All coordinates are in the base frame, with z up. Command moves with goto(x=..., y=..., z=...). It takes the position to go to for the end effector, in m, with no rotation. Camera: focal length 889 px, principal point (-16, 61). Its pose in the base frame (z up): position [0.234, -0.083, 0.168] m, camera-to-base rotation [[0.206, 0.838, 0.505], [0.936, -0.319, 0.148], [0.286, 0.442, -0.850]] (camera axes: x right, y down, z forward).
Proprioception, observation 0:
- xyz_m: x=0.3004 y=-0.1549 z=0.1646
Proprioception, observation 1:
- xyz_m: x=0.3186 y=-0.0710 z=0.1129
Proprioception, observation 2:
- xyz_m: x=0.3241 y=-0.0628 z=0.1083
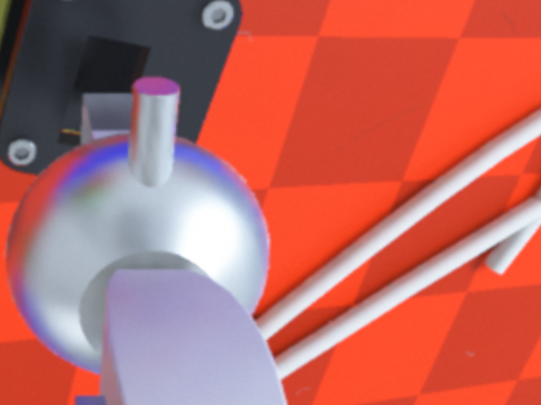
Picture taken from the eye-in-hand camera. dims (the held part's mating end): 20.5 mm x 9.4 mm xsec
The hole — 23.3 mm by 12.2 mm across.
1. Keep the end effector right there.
goto(x=0.3241, y=-0.0628, z=0.1083)
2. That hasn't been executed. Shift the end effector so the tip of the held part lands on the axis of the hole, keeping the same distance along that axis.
goto(x=0.3213, y=-0.0607, z=0.1085)
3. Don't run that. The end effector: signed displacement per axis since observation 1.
x=0.0055 y=0.0082 z=-0.0046
